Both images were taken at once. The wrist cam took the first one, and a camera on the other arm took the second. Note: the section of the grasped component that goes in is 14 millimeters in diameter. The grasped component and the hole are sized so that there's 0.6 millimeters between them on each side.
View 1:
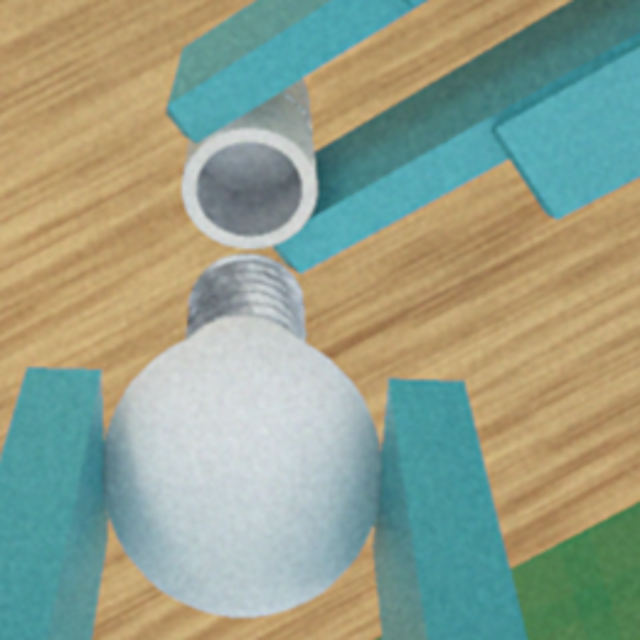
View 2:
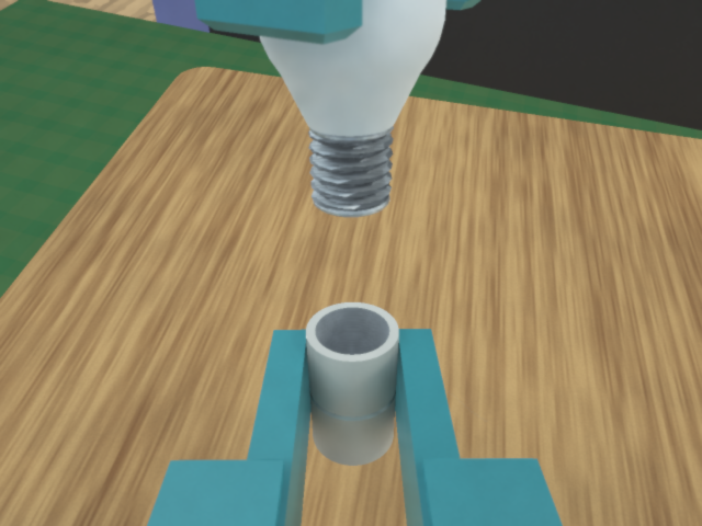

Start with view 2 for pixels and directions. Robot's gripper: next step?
It's lined up and straight, so slide it straight in.
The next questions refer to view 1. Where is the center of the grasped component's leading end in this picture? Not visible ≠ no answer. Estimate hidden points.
(246, 300)
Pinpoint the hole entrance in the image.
(249, 190)
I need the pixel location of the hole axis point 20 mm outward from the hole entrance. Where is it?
(247, 262)
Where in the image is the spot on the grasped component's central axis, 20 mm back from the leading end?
(243, 402)
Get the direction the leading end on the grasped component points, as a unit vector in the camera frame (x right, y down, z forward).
[0.04, -0.47, 0.88]
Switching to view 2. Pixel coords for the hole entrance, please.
(352, 329)
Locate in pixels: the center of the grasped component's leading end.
(351, 200)
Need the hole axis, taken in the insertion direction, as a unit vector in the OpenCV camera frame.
[0.01, 0.84, 0.54]
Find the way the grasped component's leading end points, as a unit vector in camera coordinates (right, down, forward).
[0.01, 0.84, 0.54]
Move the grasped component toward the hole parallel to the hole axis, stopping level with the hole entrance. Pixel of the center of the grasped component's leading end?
(352, 329)
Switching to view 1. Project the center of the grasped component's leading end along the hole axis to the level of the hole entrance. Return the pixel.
(249, 190)
